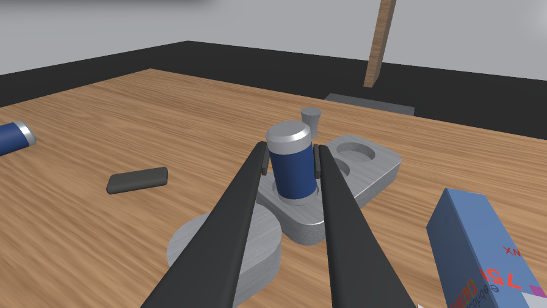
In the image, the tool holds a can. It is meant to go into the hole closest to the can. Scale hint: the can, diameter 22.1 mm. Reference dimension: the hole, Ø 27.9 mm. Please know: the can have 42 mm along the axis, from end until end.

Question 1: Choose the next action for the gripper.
Tilt the can's tail end 11° to the right, pivoting on its bottom. Shift the can 2.1 mm to the left and 8.8 mm further from the camera. Then push it straight in.
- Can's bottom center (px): (298, 194)
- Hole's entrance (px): (295, 187)
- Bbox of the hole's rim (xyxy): [272, 173, 318, 203]
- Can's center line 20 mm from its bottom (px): (293, 165)
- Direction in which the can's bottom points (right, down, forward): [0.18, 0.86, 0.49]
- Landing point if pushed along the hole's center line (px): (298, 197)
